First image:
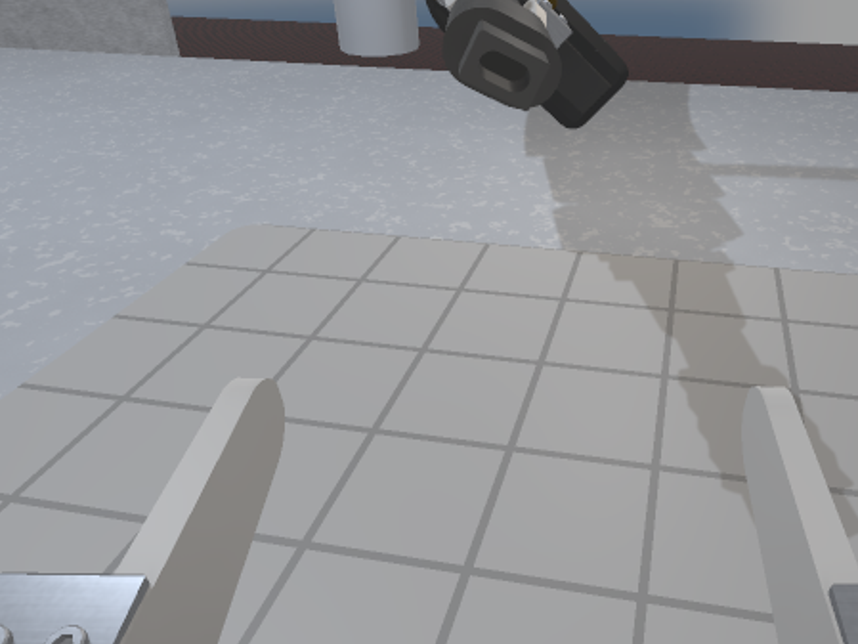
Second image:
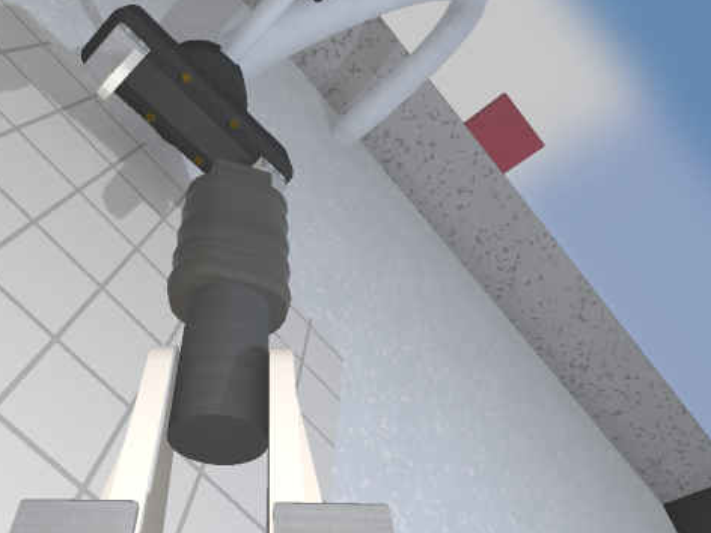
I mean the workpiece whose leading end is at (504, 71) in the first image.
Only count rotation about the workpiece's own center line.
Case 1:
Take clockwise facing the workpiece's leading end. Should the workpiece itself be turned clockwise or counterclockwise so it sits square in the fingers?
clockwise
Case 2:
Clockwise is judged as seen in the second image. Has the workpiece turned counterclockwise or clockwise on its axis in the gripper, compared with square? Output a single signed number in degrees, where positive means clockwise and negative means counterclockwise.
17
